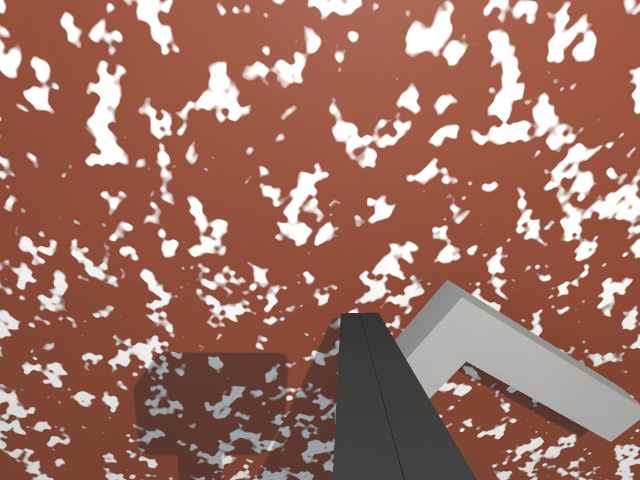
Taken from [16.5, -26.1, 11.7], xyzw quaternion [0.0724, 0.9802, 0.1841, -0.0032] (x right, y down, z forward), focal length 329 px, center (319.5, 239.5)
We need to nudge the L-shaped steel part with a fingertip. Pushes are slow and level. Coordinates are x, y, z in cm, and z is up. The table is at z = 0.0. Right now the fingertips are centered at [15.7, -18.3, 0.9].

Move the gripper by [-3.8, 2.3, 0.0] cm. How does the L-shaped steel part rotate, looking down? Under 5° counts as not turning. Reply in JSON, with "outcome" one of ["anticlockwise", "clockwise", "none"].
{"outcome": "none"}

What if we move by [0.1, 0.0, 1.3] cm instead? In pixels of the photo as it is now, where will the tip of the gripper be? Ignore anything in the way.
[362, 344]
